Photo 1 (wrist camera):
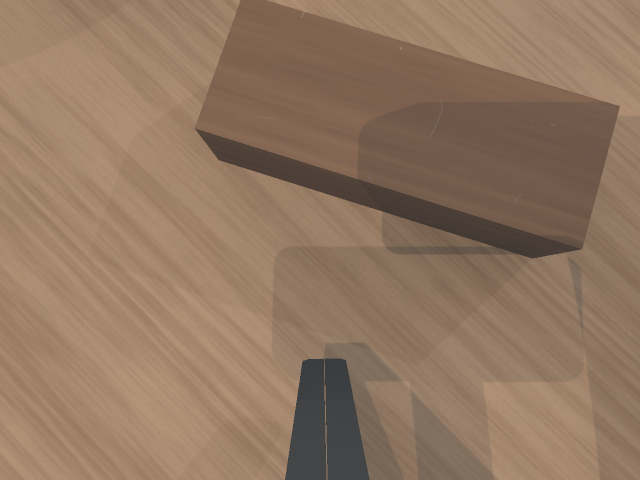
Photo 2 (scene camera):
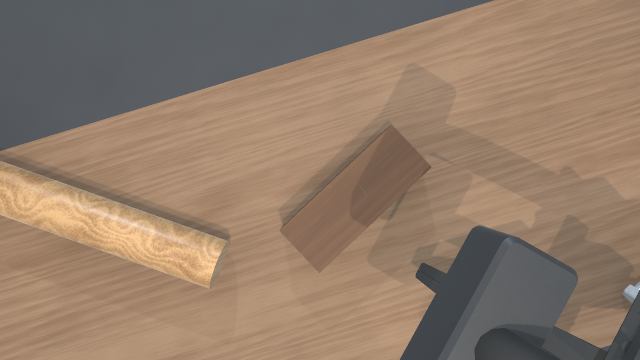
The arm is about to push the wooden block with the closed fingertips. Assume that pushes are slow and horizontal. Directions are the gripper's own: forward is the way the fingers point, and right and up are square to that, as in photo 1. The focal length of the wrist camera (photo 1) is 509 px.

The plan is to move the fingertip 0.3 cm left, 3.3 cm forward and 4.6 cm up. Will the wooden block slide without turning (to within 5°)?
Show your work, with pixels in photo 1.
The push goes from (324, 368) to (305, 129).
In photo 1, it goes mostly up.
The center of mass is at (398, 135).
The push's line passes left of the center of mass.
Pushing up, left of the center of mass, turns it clockwise.
Answer: No.

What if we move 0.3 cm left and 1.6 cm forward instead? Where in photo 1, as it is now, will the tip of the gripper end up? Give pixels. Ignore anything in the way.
(312, 324)

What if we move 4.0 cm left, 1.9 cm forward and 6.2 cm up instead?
(119, 75)
